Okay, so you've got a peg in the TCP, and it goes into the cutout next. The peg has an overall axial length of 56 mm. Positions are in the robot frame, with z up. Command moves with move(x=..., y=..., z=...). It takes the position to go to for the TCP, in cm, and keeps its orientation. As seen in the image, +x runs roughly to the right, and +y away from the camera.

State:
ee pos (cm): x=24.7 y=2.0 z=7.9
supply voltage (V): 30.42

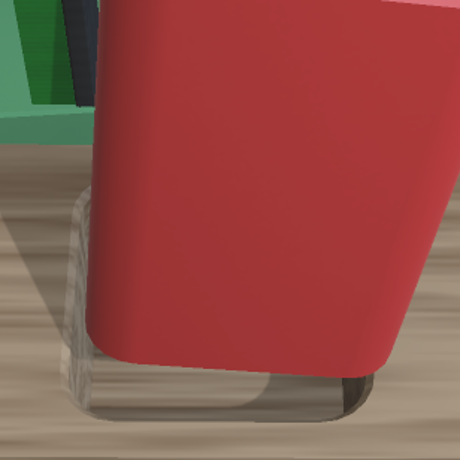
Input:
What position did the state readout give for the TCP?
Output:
x=24.7 y=2.0 z=7.9
